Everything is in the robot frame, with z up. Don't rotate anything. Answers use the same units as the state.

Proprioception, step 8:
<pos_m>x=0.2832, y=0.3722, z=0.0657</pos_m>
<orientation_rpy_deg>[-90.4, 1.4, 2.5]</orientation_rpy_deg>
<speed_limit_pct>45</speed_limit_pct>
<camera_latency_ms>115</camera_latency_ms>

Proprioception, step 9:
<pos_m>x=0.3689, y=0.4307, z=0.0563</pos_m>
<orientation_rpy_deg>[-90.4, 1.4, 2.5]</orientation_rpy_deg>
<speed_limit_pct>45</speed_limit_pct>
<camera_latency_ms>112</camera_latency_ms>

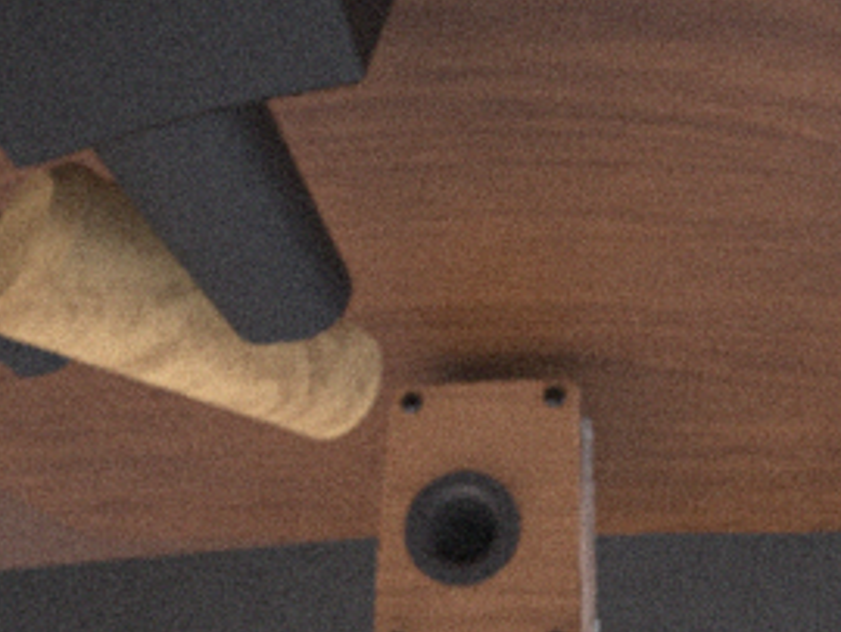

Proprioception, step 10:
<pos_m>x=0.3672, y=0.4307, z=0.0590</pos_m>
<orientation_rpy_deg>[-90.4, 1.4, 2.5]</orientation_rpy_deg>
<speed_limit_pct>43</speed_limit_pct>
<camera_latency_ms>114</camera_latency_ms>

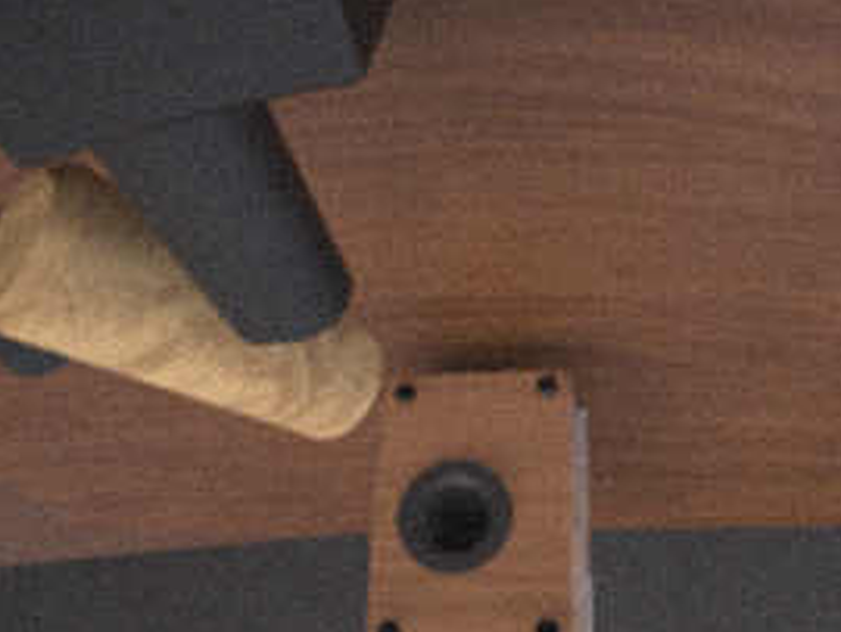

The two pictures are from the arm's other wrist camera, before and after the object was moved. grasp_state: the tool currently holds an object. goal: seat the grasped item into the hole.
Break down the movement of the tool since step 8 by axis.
x=0.0840, y=0.0585, z=-0.0067
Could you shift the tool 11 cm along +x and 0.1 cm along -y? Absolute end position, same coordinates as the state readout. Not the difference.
x=0.4772, y=0.4297, z=0.0590
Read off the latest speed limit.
43%
